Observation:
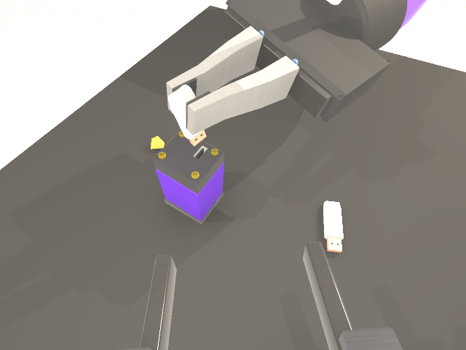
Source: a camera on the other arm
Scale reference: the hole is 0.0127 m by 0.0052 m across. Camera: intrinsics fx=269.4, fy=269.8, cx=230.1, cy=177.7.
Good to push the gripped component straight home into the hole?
No. Swing the gripped component's back end 11 degrees right and 4 degrees away from the camera, pivoting on its tip. Twist it 16 degrees counterclockwise, as seen from its back end. Move the gripped component 0.7 mm right and 0.8 mm away from the camera. Then push it straight in.
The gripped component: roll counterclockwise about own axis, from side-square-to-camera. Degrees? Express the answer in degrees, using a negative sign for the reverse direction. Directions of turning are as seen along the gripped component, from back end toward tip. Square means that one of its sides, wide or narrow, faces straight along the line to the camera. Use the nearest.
20
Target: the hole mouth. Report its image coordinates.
(200, 152)
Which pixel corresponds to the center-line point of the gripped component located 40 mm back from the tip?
(183, 104)
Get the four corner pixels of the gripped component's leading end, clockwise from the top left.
(190, 142), (202, 133), (206, 136), (194, 146)
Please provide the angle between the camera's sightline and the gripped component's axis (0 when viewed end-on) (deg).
36 degrees
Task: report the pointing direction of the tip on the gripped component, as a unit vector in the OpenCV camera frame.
[0.12, 0.42, 0.90]
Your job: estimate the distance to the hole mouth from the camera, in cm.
21.8 cm
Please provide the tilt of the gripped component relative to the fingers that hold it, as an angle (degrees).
103 degrees
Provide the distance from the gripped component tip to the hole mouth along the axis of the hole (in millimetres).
16.9 mm
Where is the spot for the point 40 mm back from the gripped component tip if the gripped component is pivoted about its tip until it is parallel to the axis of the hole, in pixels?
(195, 99)
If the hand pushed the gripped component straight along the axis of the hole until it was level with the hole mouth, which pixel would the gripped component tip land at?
(199, 153)
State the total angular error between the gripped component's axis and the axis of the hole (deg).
11 degrees
